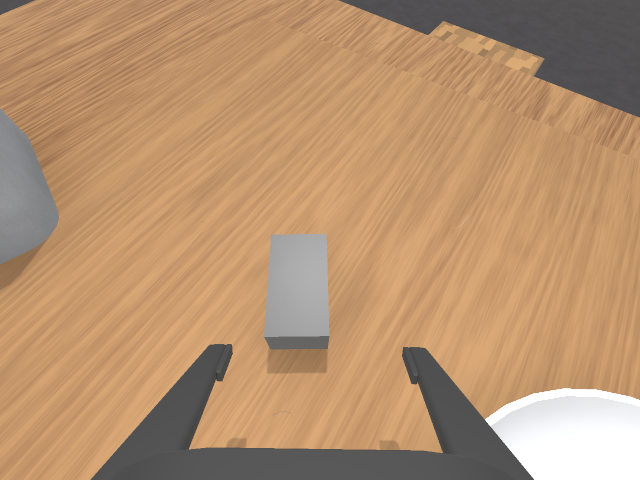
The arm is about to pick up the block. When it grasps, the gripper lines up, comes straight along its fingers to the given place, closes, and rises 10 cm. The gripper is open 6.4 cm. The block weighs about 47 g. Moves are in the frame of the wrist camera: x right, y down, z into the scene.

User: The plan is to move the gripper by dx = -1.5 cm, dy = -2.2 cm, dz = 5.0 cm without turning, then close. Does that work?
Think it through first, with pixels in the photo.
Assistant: Open fingertips: (229, 276) and (350, 278)
Their height above the table: 3.2 cm
Way in: clear.
Between the pads: nothing. They close 0.3 cm to the side of it.
Answer: No

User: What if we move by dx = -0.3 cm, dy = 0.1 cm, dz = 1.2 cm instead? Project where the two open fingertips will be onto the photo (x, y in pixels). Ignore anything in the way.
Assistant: (232, 340) and (386, 342)

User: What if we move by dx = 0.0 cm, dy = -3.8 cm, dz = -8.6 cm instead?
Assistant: (55, 260) and (569, 268)

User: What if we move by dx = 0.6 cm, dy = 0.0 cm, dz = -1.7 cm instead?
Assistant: (236, 364) and (431, 367)

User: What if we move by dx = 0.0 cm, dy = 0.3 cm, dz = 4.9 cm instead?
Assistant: (256, 324) and (379, 326)

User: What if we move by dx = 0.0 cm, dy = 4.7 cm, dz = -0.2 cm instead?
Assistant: (231, 476) and (403, 479)

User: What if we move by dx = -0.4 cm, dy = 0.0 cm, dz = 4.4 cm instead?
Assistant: (246, 320) and (372, 322)
